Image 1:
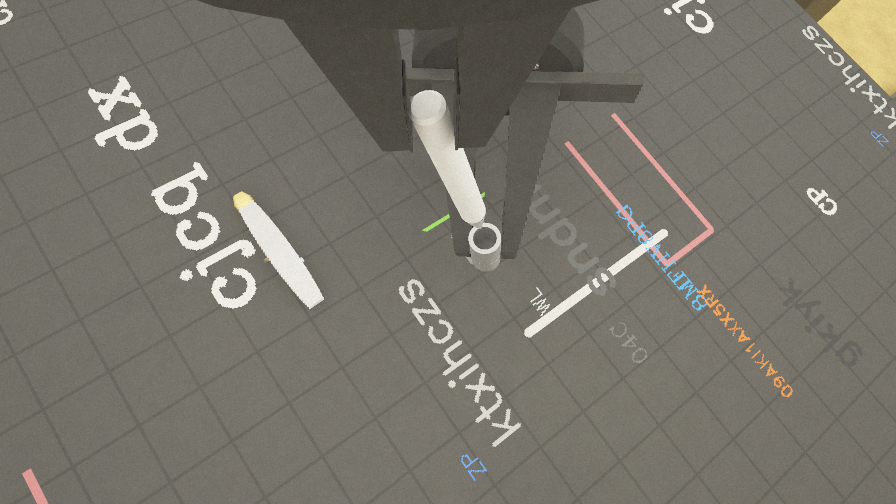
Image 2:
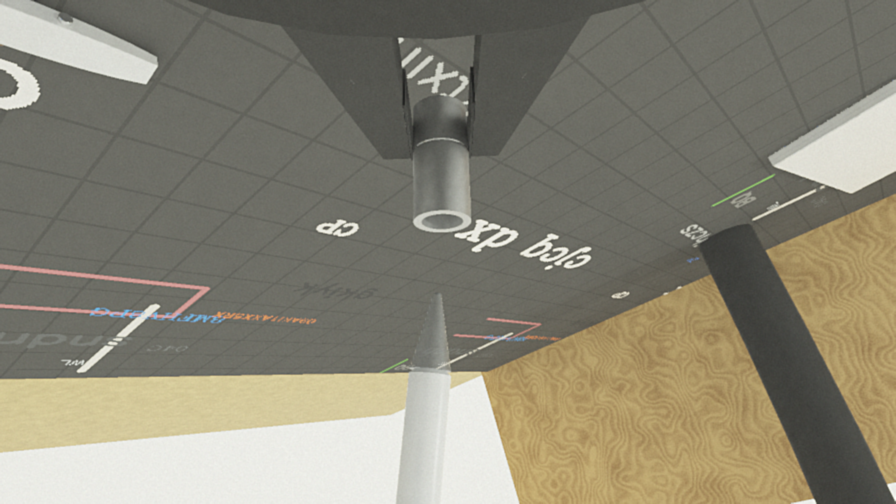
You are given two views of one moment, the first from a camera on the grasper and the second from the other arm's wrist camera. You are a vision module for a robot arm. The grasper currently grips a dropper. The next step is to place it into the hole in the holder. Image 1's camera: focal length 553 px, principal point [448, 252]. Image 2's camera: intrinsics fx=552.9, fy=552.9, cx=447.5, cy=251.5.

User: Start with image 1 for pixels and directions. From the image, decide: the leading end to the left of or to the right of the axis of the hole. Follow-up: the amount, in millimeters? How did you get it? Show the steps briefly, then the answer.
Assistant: Leading end at [479, 226], hole at [484, 238]
Gap along the axis ≈ 16.9 mm
Pushed straight in, it lands at [480, 240]
Its miss has a component of 4.0 px to the left
Scale that way ≈ 2.45 px/mm
Offset = 4.0 / 2.45 = 1.6 mm
So: left, 1.6 mm

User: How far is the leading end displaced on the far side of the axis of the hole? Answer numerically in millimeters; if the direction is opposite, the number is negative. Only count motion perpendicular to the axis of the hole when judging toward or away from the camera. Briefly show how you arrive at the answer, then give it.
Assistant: Image 1: leading end at [479, 226], hole at [484, 238]
Image 2: leading end at [437, 293], hole at [442, 221]
Let g be the gap along the axis, d the offset away from image 1's camera, and s the offset to the right in image 1
s ≈ -1.6 mm
In image 1 it looks 4.4 mm out along the axis: 0.3 g + 0.95 d + 0.01 s = 4.4
In image 2 it looks 16.0 mm out along the axis: 0.93 g - 0.37 d - 0.05 s = 16.0
Solving: g = 16.9 mm, d = -0.7 mm
So: -0.7
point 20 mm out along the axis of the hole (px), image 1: [483, 222]
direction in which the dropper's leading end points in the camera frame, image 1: [0.19, 0.27, 0.94]
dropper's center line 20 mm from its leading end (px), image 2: [428, 385]
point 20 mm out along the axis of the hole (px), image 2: [444, 306]
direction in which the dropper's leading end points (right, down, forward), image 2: [0.08, -0.95, 0.31]
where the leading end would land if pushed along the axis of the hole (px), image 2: [435, 223]
